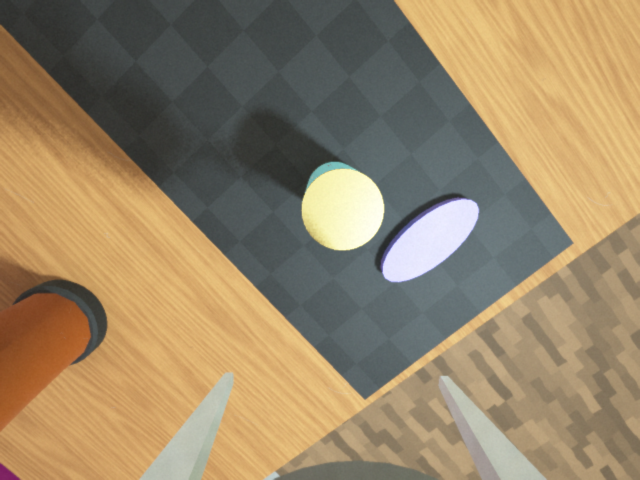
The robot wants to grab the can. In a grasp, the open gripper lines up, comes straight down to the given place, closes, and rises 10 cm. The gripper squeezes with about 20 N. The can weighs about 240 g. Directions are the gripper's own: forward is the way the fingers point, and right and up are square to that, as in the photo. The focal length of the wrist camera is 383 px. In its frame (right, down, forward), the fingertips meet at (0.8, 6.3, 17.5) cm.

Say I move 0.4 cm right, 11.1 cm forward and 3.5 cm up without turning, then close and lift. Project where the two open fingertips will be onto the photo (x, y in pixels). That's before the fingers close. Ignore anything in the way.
(271, 243) and (402, 246)

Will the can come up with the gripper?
No

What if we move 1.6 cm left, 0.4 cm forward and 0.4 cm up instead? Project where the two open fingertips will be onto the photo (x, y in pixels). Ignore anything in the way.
(199, 363) and (402, 367)

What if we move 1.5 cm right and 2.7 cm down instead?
(268, 428) and (466, 431)
